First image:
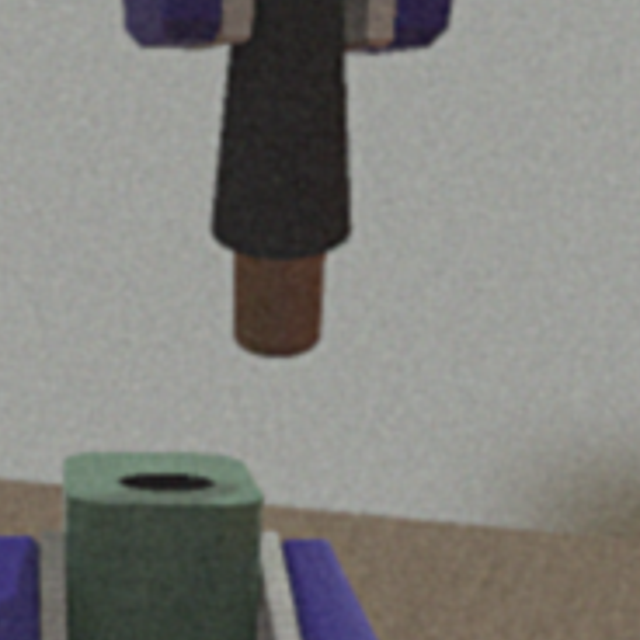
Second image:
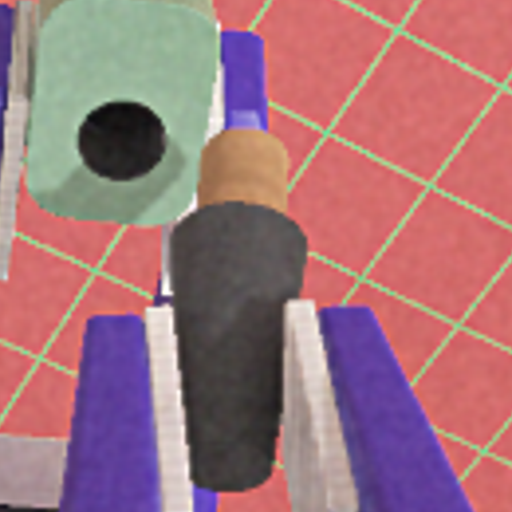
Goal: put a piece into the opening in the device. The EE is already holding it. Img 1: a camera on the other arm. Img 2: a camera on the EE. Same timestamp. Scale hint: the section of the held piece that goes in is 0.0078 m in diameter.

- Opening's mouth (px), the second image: [121, 141]
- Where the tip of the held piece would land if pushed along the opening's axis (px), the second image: [233, 98]
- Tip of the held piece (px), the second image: [244, 156]
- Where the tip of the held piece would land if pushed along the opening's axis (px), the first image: [270, 470]
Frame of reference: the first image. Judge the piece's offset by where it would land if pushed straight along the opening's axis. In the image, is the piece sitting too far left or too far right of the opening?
Right
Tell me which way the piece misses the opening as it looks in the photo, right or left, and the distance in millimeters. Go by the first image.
Right, 9.1 millimeters
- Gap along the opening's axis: 11.8 mm
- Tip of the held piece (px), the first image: [277, 337]
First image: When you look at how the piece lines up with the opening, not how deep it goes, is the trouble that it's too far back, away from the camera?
Yes
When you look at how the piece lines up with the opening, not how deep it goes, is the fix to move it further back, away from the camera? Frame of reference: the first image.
No
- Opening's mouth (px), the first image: [166, 482]
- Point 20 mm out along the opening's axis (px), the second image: [129, 246]
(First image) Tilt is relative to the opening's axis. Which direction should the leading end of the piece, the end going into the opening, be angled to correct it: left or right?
left
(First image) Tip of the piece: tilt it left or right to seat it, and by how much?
Left by 2°
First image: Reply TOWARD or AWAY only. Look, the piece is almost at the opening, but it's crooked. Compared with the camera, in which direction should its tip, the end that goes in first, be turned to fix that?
TOWARD
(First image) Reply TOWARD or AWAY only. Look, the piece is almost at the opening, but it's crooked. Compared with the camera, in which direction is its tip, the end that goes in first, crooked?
AWAY
